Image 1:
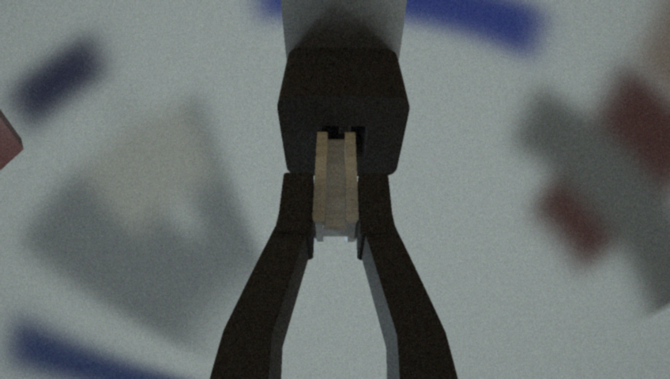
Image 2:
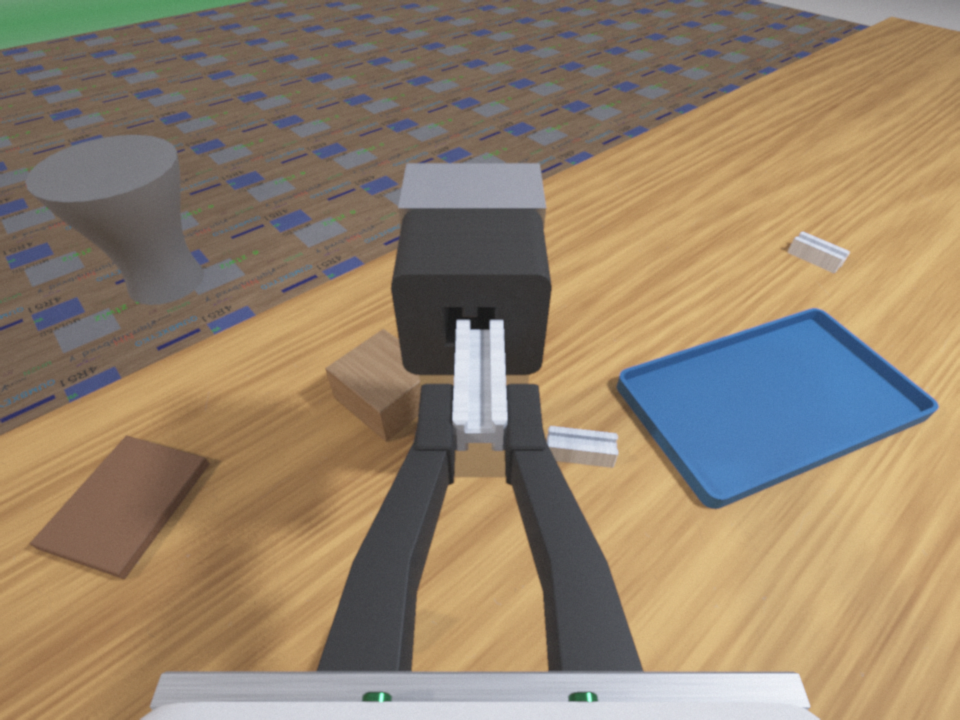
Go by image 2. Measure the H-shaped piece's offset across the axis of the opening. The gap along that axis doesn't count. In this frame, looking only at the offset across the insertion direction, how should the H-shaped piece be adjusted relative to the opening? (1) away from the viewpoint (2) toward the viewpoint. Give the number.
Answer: 2

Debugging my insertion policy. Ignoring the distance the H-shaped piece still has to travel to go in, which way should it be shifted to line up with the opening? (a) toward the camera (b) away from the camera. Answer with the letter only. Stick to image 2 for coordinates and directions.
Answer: a

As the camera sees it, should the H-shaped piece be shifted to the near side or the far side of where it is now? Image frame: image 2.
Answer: the near side

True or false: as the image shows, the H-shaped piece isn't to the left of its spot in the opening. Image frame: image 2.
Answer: True

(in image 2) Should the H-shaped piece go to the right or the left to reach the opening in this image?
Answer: The left

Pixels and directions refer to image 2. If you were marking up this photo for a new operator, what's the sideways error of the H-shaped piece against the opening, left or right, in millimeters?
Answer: Right, 3 mm
